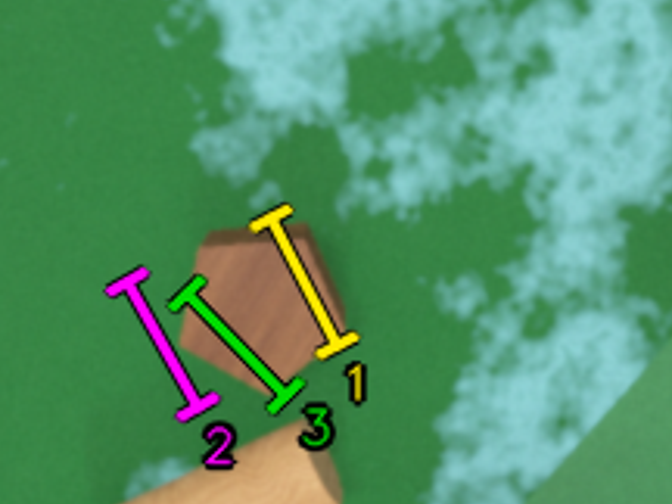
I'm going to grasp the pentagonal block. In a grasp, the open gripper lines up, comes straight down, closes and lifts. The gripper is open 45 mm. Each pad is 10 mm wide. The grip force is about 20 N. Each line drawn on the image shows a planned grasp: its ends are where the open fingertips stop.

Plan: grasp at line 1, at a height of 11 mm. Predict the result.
It's held firmly, and lifts cleanly.
